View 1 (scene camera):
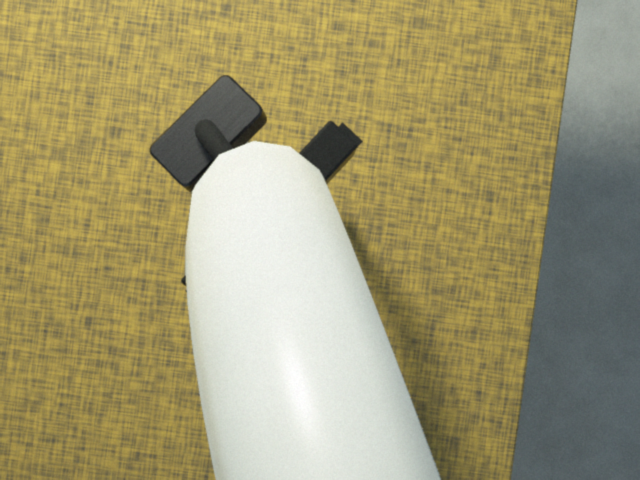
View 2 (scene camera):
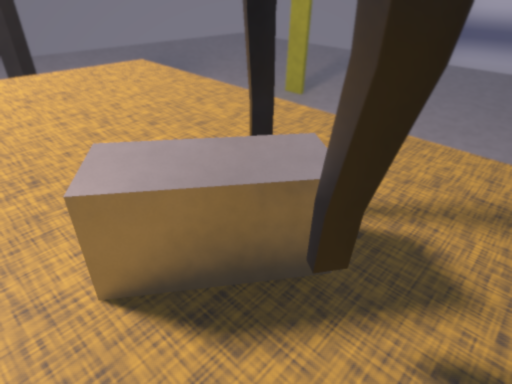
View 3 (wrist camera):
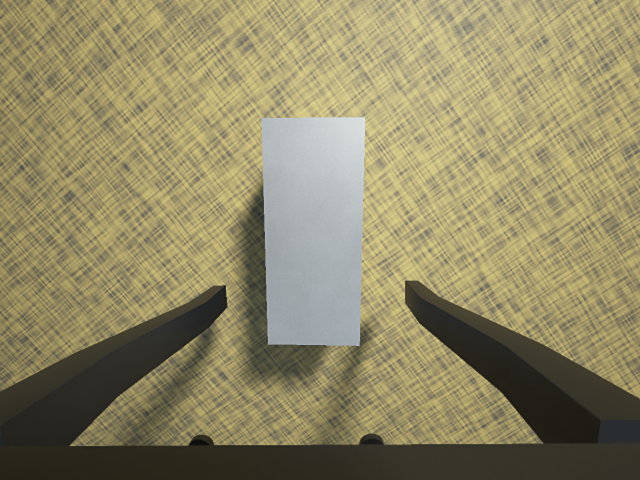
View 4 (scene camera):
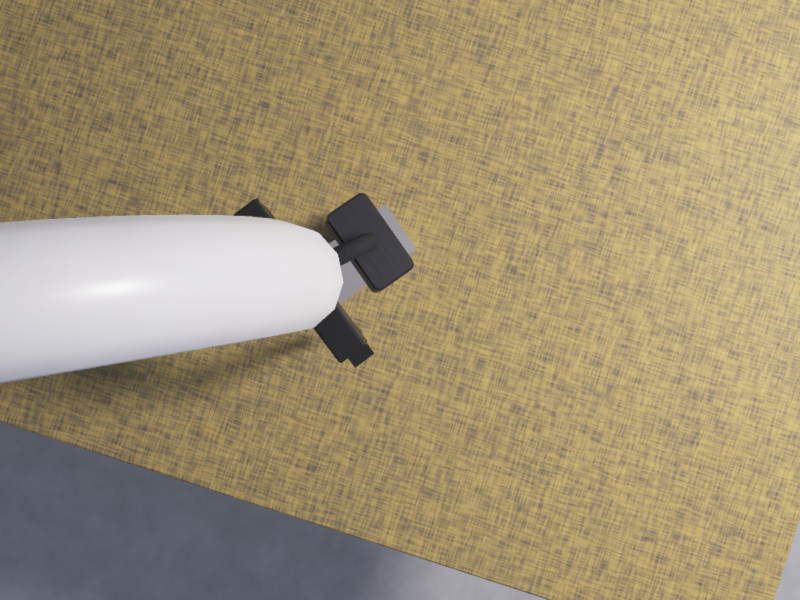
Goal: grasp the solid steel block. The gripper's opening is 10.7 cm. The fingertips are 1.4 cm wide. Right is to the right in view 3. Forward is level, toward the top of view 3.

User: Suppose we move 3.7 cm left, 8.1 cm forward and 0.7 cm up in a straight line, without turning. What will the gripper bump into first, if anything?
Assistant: The solid steel block
